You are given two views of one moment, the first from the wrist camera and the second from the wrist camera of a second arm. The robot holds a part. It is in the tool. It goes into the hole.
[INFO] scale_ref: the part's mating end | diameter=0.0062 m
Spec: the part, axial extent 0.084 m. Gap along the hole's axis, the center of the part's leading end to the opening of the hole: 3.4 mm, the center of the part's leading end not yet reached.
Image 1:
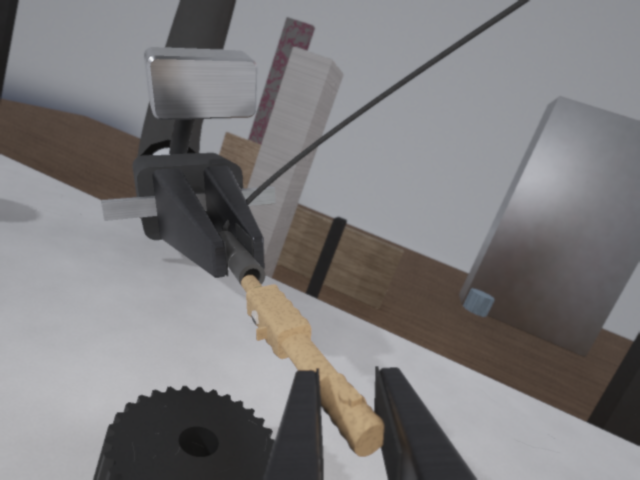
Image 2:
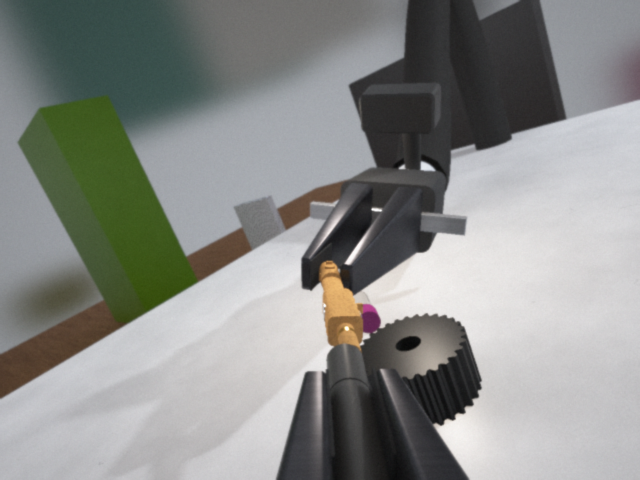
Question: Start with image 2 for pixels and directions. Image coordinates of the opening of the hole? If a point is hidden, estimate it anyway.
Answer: [344, 359]
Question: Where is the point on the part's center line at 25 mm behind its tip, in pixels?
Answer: [341, 319]
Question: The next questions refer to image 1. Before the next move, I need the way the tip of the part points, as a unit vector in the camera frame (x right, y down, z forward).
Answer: [-0.47, -0.35, 0.81]
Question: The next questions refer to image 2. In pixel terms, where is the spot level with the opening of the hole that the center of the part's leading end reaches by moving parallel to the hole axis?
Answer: [352, 360]
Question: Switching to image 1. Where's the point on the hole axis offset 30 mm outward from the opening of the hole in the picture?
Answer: [278, 310]
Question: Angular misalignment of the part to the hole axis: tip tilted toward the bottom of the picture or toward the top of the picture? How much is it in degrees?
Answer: 3 deg up
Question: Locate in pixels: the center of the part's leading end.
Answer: [248, 282]
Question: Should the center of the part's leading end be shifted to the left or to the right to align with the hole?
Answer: Right
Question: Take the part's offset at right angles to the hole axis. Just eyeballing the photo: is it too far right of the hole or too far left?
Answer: It's too far left.
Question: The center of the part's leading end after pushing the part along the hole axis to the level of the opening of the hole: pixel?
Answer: [246, 278]
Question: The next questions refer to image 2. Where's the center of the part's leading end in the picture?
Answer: [351, 353]
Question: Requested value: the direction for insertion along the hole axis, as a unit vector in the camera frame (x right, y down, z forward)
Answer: [0.02, 0.30, -0.95]
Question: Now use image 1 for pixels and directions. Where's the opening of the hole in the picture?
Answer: [252, 277]
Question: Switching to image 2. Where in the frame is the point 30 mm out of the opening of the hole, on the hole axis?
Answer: [337, 313]
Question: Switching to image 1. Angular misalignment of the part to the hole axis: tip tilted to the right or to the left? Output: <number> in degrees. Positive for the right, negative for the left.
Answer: -3
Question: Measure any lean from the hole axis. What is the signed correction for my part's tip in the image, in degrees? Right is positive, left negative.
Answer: 3°
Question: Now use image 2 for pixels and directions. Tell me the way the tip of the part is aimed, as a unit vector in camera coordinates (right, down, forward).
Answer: [0.07, 0.24, -0.97]
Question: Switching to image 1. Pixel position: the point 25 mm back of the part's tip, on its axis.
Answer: [272, 313]
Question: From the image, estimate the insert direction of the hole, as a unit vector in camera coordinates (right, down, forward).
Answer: [-0.43, -0.30, 0.85]
